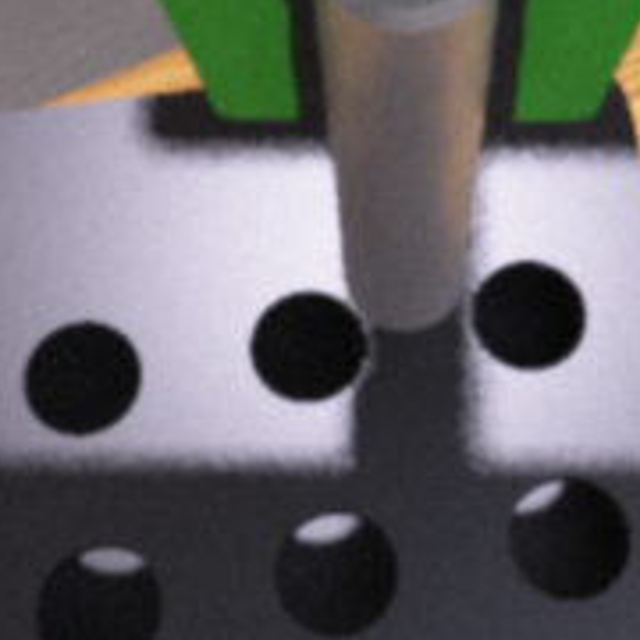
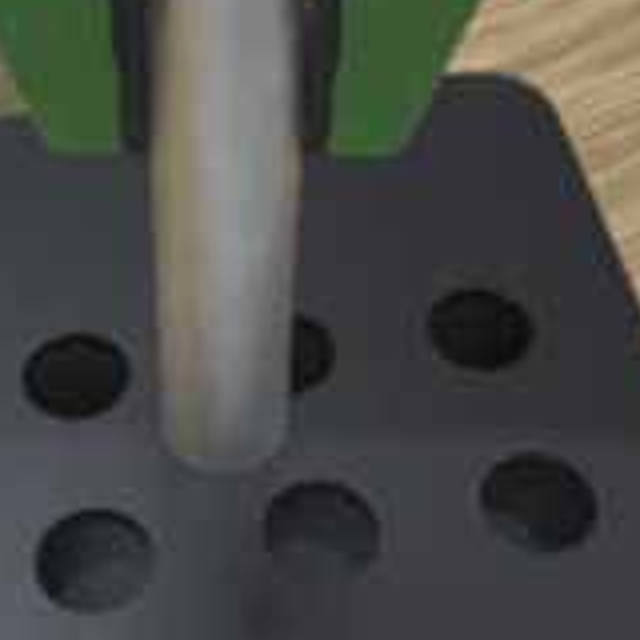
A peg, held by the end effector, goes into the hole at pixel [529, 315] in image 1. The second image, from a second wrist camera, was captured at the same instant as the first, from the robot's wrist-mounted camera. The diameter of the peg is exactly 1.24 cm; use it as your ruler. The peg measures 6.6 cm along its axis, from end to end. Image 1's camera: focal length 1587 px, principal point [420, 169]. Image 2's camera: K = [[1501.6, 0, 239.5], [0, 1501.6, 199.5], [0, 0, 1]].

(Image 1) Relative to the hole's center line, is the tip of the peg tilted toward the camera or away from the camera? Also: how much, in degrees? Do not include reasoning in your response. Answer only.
toward, 0.3 deg
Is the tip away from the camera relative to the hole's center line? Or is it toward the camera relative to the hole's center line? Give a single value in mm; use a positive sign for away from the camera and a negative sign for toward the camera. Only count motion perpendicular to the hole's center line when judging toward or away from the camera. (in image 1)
-4.6
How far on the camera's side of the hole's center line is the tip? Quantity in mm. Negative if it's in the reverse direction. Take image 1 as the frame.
+4.6
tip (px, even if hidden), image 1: [404, 275]
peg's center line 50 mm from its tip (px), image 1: [405, 52]
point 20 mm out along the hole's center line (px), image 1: [543, 258]
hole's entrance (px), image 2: [94, 559]
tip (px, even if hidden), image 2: [224, 427]
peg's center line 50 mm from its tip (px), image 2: [226, 61]
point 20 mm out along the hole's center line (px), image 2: [82, 459]
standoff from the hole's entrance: 22.0 mm
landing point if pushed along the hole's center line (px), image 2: [223, 539]
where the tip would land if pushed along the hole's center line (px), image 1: [404, 336]
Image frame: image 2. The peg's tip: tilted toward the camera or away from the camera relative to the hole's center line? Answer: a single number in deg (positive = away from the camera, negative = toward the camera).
+0.3
